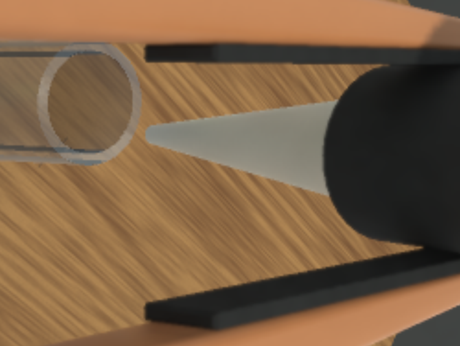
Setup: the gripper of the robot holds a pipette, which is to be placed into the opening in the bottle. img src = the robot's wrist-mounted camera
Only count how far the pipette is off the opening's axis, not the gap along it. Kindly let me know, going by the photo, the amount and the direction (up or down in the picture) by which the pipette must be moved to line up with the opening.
Up, 3.8 mm
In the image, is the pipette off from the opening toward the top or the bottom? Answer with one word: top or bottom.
bottom
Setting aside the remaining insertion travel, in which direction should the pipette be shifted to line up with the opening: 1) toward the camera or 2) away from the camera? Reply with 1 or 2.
1
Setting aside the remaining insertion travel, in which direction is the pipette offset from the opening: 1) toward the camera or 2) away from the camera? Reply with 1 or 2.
2
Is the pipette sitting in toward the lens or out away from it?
out
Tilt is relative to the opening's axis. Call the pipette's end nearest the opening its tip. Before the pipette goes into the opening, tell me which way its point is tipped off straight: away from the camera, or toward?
Away
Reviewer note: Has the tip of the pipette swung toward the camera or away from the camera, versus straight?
The tip has swung 11.4° away from the camera.
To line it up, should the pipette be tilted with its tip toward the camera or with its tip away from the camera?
Tilt it 11.4° with its tip toward the camera.
